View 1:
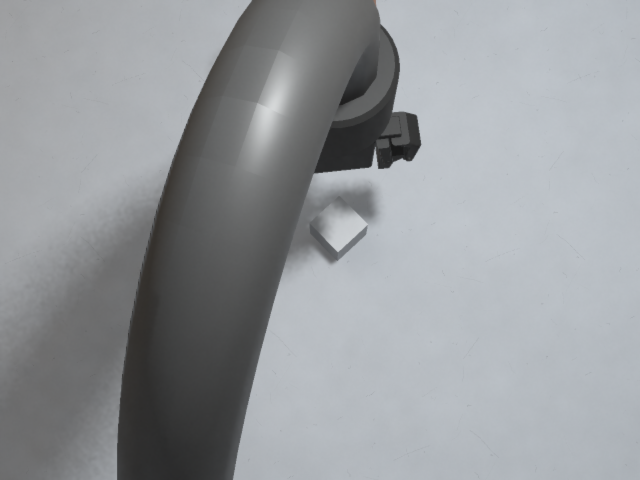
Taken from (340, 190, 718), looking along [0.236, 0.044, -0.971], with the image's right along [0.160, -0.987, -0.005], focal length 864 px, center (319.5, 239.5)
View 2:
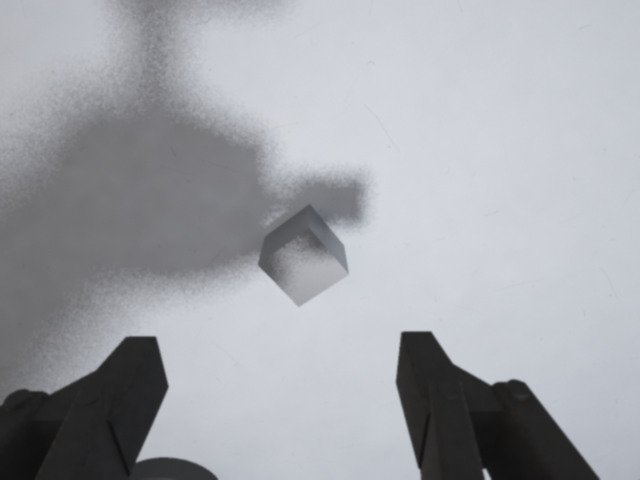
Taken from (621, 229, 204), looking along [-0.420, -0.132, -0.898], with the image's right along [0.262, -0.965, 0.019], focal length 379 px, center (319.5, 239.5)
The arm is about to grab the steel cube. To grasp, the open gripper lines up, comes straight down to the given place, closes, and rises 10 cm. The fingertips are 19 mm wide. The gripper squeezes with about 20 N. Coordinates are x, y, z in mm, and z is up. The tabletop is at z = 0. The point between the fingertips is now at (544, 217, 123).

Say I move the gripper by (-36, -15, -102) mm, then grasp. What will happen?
It slips out as the fingers close.
